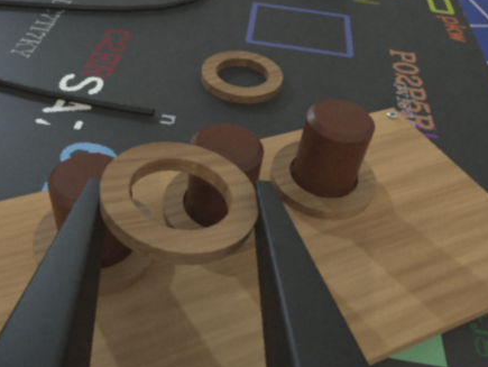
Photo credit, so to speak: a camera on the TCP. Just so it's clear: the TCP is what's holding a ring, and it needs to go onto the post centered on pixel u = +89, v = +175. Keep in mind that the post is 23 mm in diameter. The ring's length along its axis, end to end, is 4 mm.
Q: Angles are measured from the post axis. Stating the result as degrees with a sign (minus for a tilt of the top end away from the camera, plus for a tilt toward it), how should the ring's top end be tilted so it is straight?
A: +1.9°

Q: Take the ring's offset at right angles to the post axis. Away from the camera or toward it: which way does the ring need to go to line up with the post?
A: away

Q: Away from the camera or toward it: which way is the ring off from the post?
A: toward

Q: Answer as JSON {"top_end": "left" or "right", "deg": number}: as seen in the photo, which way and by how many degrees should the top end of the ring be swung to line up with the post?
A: {"top_end": "left", "deg": 7.4}

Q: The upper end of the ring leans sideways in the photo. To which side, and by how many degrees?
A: Right, 7.4°

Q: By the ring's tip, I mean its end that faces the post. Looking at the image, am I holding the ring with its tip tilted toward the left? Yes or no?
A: Yes

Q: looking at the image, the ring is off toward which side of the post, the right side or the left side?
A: the right side

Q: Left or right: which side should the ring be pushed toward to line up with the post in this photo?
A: left

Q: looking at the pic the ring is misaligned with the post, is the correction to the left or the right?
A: to the left
